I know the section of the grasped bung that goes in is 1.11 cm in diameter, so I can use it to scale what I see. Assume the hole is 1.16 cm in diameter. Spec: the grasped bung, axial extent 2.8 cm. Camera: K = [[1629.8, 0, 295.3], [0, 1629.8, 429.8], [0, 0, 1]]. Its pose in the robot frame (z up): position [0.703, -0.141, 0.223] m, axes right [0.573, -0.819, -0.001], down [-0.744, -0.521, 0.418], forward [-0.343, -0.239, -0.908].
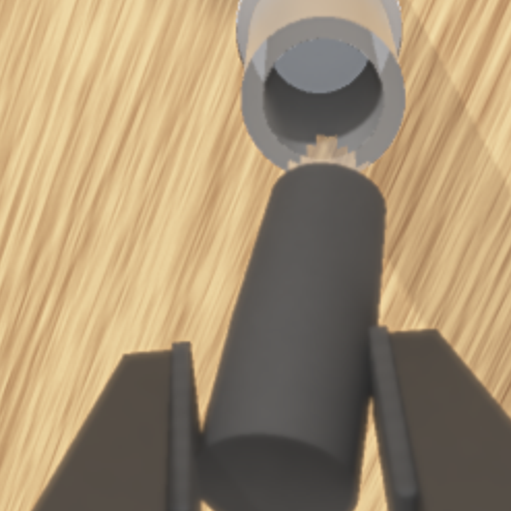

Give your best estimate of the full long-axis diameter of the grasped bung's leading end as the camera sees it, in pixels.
118
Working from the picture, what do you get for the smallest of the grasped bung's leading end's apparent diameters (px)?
84
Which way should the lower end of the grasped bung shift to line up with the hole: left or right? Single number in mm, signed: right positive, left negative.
0.0
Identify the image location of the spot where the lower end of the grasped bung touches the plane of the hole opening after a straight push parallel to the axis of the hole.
(322, 117)
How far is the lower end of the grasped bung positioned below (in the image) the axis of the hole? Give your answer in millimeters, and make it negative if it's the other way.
1.7
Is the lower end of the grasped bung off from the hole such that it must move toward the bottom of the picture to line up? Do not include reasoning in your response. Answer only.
no
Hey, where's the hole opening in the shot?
(323, 99)
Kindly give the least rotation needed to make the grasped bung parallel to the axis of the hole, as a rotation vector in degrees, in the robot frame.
[-9, 27, 0]
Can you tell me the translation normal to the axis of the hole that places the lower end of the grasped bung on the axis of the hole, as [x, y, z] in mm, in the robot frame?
[1.4, 1.0, 0.0]
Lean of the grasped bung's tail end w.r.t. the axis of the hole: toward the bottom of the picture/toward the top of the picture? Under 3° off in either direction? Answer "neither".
down
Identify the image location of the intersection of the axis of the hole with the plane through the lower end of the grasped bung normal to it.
(328, 185)
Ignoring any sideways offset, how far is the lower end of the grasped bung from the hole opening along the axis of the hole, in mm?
Can't tell exactly when looking along the axis: about 24 to 41 mm. A look from the side would settle it.
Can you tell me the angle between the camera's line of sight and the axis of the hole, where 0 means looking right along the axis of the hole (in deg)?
13
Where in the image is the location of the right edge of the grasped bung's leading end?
(386, 212)
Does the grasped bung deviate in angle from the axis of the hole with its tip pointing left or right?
right
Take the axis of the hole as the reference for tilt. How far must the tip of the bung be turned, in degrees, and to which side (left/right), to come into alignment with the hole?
8 degrees, left
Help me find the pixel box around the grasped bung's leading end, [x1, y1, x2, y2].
[269, 162, 386, 248]
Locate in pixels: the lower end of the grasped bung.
(327, 206)
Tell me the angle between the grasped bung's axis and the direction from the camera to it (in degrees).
45
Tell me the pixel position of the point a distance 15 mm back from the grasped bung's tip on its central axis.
(300, 348)
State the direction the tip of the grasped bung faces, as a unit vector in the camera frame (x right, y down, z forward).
[0.14, -0.78, 0.61]
